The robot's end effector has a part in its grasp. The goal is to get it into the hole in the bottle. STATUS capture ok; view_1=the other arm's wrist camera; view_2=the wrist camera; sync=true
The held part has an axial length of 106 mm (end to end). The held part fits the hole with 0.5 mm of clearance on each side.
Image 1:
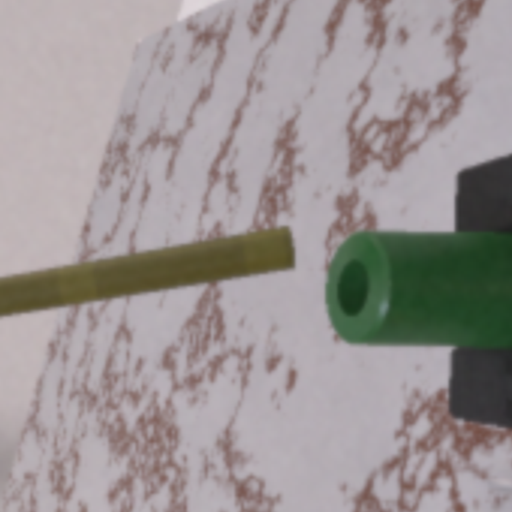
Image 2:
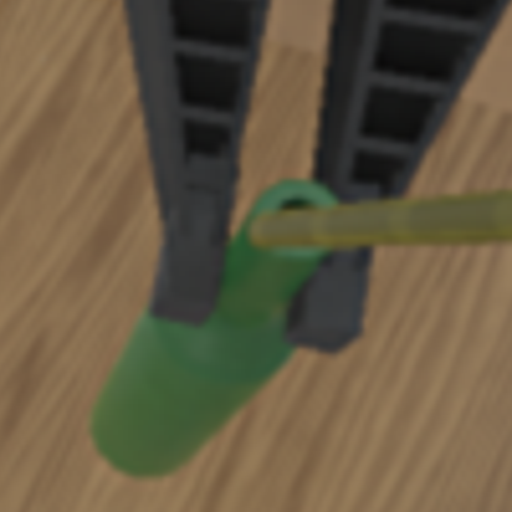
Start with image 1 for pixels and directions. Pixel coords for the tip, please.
(290, 247)

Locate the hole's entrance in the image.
(352, 288)

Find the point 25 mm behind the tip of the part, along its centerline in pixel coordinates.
(48, 289)

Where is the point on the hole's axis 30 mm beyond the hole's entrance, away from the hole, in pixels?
(42, 283)

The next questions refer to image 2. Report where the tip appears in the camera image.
(266, 230)

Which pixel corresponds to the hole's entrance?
(298, 217)

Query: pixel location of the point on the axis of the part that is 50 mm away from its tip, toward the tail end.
(475, 218)

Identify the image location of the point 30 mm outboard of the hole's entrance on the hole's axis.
(374, 115)

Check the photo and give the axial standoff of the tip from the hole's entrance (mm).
4.1 mm

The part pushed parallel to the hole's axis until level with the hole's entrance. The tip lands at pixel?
(258, 241)

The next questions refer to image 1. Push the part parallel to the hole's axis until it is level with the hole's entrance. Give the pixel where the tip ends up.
(330, 247)

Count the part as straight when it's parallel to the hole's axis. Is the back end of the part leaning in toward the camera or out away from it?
away

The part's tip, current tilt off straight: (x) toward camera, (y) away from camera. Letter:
x

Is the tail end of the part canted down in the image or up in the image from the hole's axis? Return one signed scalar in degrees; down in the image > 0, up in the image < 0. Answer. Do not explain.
11

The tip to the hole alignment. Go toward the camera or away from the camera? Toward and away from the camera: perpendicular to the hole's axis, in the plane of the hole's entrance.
Toward

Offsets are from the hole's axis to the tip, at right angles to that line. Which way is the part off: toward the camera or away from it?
Away from the camera, 4.6 mm.

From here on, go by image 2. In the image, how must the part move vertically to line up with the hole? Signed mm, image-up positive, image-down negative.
+3.0 mm

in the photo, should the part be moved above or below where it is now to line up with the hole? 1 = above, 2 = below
1
